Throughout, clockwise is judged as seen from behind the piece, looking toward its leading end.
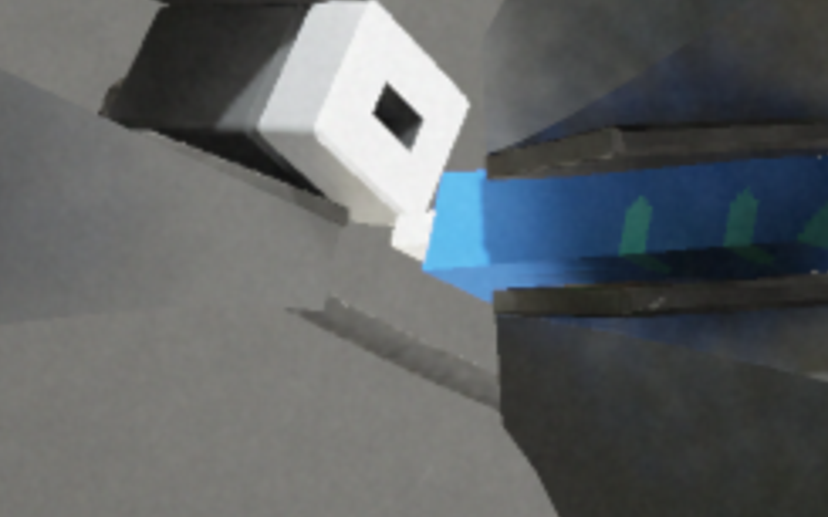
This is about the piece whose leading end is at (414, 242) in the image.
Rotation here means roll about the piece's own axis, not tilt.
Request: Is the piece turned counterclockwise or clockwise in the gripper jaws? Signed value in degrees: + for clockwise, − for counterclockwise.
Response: 21

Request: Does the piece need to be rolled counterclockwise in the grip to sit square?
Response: Yes
